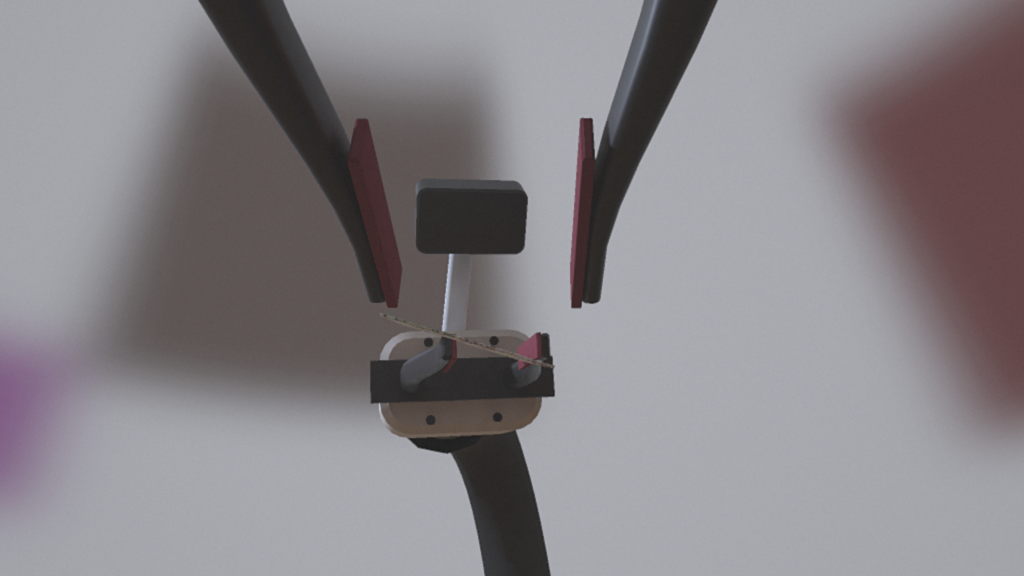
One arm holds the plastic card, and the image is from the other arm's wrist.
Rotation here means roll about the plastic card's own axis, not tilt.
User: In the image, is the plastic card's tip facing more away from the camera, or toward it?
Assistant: Toward

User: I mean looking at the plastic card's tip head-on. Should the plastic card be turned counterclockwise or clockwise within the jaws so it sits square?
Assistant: Counterclockwise
